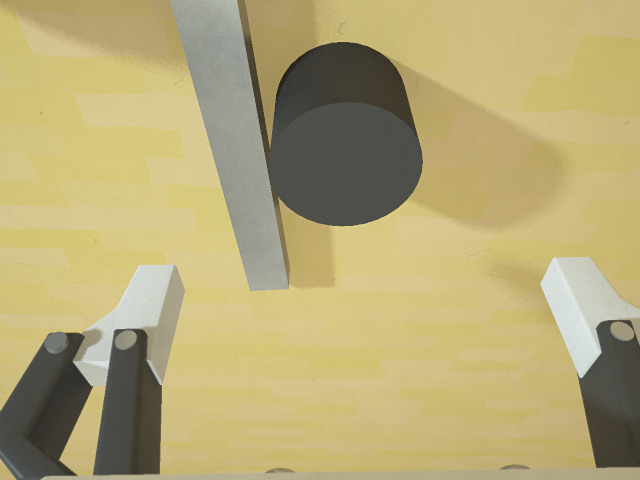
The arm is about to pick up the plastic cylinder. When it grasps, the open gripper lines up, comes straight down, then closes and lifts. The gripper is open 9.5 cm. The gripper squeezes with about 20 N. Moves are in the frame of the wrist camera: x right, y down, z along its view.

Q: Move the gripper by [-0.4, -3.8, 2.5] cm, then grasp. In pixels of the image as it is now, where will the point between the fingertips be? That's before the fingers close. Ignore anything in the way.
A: [343, 148]

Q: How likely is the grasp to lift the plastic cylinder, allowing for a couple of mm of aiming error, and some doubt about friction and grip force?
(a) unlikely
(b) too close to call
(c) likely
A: c

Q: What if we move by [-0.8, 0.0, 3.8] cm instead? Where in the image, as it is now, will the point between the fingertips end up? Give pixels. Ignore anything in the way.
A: [329, 267]

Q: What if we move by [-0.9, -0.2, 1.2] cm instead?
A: [326, 266]

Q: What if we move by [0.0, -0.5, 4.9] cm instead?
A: [350, 250]
